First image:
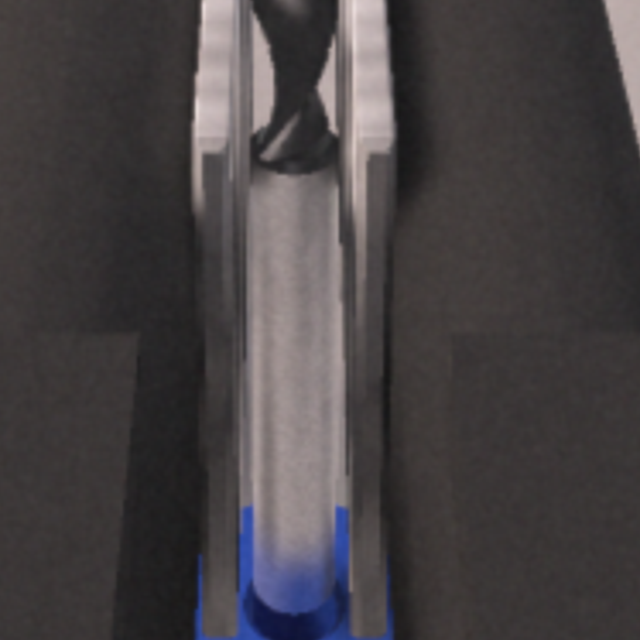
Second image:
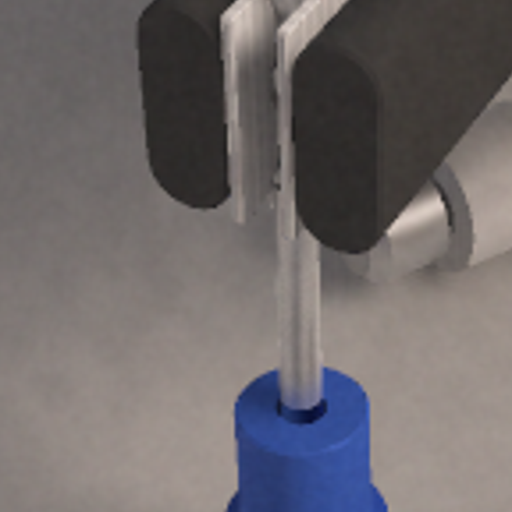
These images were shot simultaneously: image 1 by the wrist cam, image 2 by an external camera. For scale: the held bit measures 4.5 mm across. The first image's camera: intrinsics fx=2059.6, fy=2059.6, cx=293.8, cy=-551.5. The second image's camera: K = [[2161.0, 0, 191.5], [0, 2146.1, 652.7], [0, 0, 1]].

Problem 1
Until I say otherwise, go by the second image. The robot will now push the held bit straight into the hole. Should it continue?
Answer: Yes. It's lined up and straight, so slide it straight in.

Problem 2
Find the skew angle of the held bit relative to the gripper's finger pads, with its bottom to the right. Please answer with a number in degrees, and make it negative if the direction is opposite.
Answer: 0
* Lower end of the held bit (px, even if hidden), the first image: (294, 584)
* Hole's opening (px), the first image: (294, 603)
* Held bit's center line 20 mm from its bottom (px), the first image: (294, 287)
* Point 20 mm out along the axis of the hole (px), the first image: (296, 307)
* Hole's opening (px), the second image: (301, 407)
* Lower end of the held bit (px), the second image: (301, 399)
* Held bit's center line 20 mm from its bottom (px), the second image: (296, 251)
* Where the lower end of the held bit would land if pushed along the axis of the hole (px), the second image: (301, 407)
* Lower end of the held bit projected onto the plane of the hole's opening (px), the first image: (294, 601)
